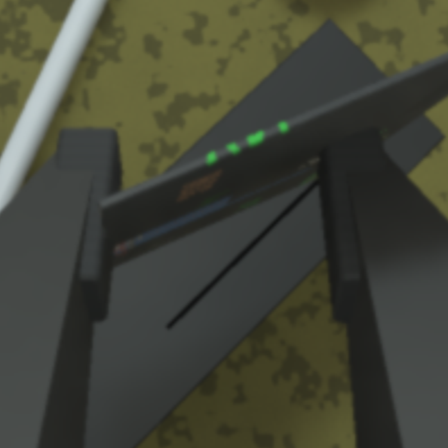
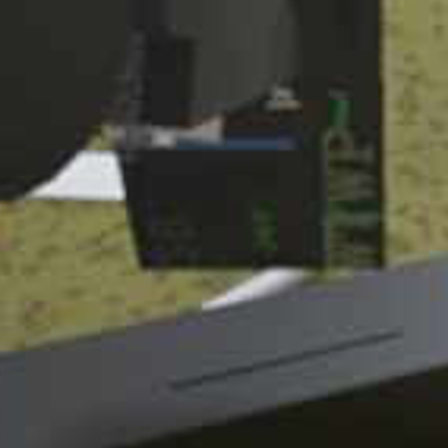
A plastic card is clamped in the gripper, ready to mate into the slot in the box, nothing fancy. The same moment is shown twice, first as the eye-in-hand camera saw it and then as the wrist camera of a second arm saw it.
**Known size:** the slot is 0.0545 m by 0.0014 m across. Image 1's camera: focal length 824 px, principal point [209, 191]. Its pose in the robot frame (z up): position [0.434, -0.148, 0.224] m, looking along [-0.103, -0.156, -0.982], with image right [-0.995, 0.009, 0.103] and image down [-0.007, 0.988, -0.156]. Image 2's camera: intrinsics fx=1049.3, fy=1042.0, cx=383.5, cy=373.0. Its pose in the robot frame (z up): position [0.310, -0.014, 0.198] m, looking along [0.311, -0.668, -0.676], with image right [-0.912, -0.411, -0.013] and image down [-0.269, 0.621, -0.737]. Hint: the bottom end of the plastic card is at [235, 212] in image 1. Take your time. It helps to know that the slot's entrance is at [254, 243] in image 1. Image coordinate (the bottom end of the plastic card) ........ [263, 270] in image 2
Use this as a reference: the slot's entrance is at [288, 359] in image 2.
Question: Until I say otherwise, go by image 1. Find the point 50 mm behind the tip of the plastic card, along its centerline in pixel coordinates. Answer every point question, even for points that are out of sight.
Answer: [282, 165]
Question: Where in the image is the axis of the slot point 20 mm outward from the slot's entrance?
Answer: [269, 234]
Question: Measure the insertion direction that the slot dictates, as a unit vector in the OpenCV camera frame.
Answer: [-0.10, 0.16, 0.98]
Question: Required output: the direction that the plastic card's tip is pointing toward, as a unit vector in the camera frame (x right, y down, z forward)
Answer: [-0.10, 0.16, 0.98]
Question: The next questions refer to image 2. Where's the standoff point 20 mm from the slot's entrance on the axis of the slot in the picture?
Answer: [281, 290]
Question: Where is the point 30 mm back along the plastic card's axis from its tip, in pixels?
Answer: [249, 149]
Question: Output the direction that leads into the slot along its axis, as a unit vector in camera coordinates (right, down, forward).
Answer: [0.01, 0.74, 0.68]
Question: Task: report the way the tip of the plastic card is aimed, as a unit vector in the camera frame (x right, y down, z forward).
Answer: [0.01, 0.74, 0.68]
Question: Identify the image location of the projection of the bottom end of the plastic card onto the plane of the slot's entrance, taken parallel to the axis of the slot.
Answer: [271, 340]
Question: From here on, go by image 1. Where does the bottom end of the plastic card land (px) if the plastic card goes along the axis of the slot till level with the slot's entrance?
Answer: [223, 224]
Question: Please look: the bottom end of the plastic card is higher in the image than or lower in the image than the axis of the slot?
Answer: higher
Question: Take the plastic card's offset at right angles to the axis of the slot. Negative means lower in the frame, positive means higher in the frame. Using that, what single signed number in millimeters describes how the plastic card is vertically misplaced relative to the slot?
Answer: +4 mm
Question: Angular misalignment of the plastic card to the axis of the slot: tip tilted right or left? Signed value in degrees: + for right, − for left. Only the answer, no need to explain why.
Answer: 0
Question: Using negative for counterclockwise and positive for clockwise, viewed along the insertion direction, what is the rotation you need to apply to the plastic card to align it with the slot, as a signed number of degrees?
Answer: -20°
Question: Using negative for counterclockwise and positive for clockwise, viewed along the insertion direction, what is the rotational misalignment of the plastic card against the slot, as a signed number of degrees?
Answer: +20°
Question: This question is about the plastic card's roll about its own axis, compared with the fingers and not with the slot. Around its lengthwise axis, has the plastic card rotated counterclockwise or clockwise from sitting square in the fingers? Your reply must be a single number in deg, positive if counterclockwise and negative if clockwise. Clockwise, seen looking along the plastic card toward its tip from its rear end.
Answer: +25
